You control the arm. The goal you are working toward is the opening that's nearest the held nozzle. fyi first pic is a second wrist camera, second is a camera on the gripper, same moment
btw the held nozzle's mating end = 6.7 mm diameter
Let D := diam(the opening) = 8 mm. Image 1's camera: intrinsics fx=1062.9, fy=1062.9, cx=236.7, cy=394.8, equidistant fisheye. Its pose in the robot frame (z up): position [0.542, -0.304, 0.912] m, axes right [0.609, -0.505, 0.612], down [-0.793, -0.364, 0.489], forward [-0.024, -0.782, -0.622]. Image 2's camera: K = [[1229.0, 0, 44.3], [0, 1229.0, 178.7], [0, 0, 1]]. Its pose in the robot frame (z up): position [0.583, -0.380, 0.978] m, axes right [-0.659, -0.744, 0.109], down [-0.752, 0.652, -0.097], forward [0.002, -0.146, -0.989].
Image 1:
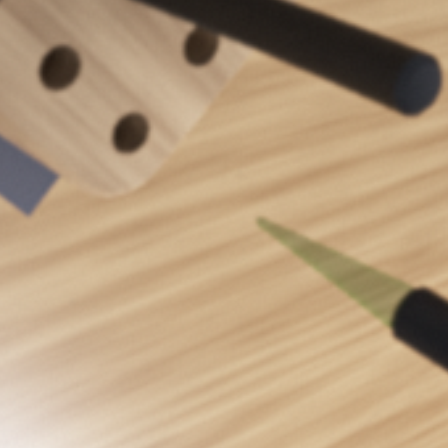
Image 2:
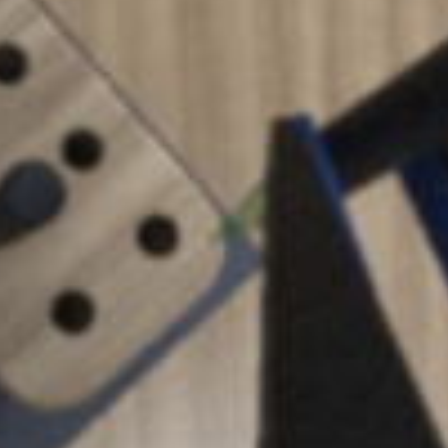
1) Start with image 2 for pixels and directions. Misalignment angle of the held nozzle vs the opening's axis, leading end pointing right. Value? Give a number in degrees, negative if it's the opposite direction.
-8.1
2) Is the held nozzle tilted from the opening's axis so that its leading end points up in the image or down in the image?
down
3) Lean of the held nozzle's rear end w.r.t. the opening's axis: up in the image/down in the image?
up
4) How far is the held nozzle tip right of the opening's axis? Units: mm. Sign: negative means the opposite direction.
0
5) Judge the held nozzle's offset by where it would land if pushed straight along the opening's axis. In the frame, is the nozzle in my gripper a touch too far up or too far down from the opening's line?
down
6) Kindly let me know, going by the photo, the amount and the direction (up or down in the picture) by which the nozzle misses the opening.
Down, 2 mm
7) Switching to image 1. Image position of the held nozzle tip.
(258, 220)
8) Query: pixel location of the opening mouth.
(130, 133)
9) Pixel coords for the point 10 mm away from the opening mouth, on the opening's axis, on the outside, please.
(163, 151)
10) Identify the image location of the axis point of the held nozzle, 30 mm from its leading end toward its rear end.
(423, 320)
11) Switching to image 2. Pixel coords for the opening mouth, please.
(157, 235)
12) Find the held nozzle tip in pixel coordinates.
(211, 239)
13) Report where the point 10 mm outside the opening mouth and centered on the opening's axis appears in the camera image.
(169, 232)
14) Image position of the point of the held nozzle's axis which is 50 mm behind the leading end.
(386, 129)
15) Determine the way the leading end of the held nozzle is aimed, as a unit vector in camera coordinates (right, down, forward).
[-0.25, 0.28, 0.93]
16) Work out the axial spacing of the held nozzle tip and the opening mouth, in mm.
39 mm
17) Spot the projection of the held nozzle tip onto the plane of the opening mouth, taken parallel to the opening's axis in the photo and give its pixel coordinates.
(158, 250)
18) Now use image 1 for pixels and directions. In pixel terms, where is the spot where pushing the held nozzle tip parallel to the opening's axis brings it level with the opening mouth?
(118, 136)
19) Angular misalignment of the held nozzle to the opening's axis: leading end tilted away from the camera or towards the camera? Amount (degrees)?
towards, 13.6°
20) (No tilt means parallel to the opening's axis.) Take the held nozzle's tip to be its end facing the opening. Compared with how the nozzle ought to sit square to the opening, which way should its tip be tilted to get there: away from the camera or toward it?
Away from the camera
